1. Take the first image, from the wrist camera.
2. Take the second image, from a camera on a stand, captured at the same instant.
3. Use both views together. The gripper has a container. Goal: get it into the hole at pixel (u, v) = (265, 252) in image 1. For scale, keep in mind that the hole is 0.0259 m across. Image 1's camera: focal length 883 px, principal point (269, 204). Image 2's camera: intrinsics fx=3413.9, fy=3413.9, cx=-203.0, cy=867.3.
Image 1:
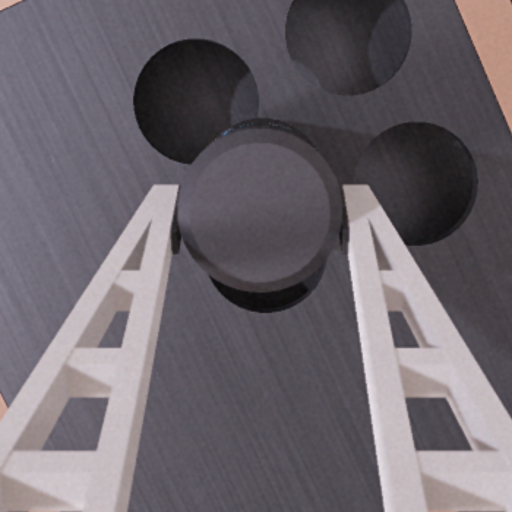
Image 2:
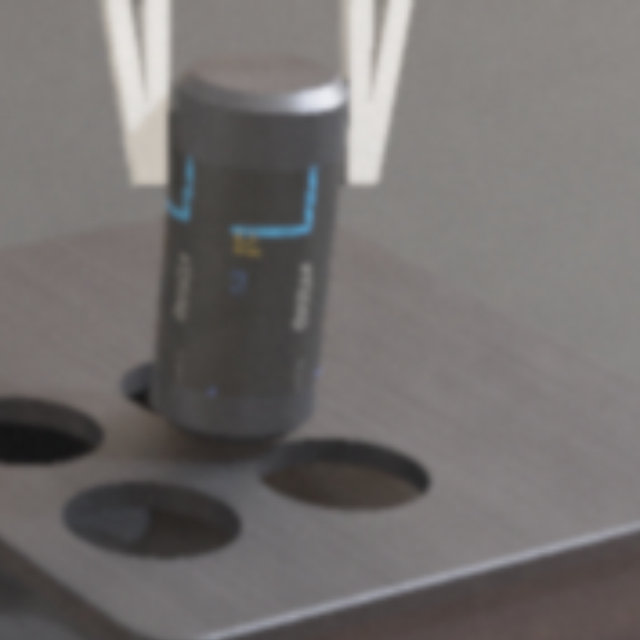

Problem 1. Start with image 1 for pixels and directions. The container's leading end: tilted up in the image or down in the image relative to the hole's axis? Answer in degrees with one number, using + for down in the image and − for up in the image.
-1.6
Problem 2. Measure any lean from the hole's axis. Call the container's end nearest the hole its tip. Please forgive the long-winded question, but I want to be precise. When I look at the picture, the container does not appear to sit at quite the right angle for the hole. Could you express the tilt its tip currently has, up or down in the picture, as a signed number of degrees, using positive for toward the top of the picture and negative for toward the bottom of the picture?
+1.6°
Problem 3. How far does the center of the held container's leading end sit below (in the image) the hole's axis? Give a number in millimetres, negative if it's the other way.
-15.8
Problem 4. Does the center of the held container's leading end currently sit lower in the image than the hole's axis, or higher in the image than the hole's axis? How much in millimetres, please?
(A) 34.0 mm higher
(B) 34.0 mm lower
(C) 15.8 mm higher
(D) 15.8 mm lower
C
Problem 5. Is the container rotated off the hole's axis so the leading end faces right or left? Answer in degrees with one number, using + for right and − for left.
0.1
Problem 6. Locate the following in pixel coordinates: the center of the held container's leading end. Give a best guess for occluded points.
(262, 177)
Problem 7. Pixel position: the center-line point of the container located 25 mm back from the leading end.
(261, 191)
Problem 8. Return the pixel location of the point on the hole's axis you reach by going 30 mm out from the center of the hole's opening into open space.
(265, 278)
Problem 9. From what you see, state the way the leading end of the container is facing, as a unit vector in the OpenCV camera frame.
[0.00, -0.13, 0.99]
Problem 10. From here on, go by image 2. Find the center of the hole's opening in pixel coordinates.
(203, 389)
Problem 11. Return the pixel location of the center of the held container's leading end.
(231, 416)
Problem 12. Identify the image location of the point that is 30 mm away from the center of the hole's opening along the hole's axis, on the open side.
(222, 203)
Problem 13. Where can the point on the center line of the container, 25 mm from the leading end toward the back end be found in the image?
(246, 256)
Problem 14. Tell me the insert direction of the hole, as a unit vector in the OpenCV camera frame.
[-0.03, 0.85, 0.52]
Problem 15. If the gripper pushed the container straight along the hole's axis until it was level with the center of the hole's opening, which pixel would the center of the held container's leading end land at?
(229, 431)
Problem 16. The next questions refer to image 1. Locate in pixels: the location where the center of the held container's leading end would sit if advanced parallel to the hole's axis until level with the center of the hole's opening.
(262, 176)
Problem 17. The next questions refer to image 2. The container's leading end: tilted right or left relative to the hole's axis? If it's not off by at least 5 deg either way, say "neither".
neither
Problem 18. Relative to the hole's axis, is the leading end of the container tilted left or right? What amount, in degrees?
0.3 deg right
